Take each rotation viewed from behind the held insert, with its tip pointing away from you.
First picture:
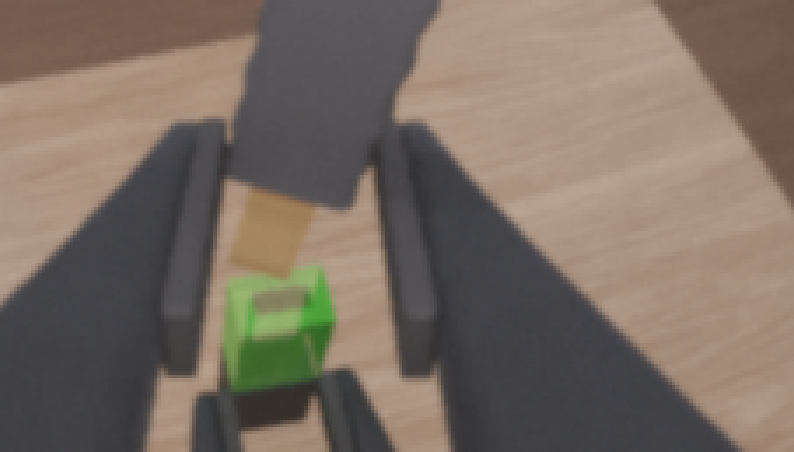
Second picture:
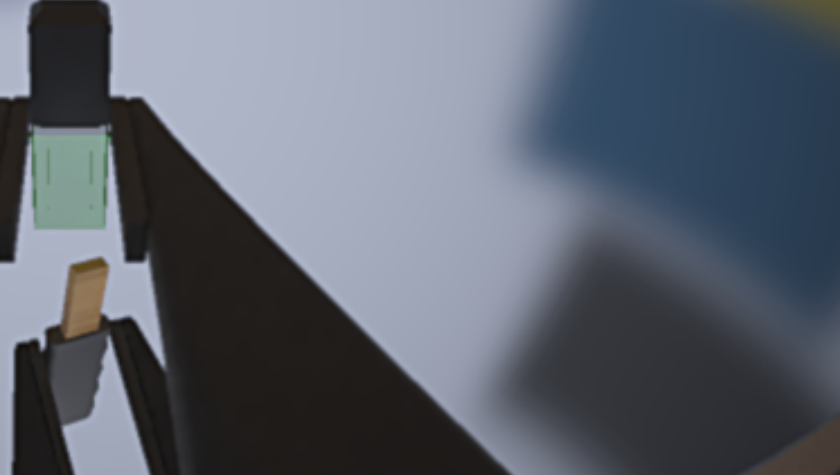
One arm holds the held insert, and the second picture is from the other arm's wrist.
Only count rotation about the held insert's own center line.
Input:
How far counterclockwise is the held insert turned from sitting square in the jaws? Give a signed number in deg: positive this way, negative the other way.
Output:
-12

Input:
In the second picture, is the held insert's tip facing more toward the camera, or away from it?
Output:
toward
